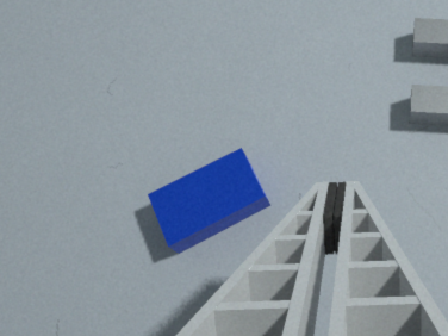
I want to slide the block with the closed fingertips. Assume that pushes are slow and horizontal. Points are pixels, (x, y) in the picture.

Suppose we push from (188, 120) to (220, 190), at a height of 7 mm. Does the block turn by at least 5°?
Yes
